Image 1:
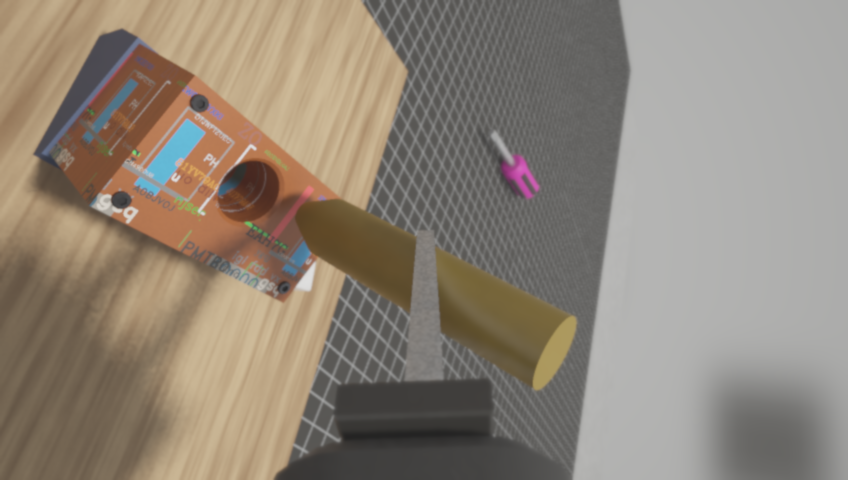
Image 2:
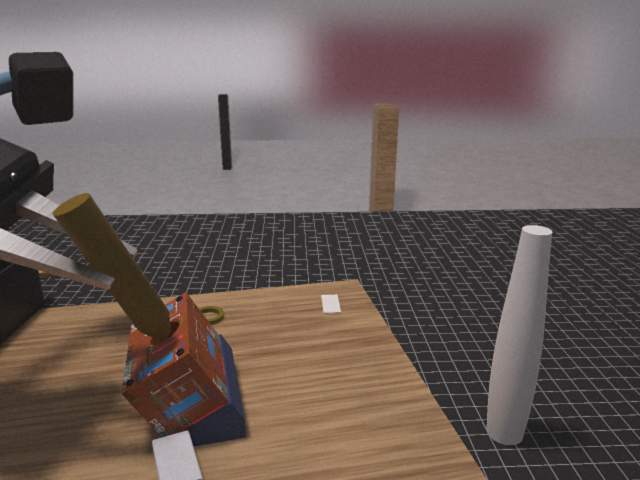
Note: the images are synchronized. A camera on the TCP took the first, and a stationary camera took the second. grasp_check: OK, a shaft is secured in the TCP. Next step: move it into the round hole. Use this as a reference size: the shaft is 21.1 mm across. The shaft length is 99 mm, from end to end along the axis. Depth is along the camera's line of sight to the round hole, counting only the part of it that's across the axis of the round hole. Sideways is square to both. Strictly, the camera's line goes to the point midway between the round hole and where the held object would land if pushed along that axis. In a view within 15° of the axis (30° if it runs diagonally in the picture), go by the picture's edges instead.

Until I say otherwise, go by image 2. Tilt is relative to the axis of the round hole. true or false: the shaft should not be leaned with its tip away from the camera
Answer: true
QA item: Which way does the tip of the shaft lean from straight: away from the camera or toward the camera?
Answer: The tip leans 6° away from the camera.
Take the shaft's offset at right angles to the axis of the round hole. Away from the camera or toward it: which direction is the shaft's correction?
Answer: Away from the camera.
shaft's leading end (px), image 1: (306, 214)
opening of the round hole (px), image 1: (251, 193)
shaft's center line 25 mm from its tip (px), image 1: (355, 241)
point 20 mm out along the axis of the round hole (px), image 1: (282, 217)
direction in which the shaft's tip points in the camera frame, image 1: [-0.76, -0.38, 0.53]
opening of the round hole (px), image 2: (163, 331)
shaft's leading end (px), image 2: (163, 334)
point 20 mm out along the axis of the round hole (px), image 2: (145, 310)
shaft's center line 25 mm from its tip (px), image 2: (143, 305)
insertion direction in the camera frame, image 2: [0.45, 0.78, 0.42]
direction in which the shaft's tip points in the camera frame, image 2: [0.35, 0.79, 0.50]
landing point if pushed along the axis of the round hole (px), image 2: (170, 342)
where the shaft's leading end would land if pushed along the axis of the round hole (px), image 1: (295, 206)
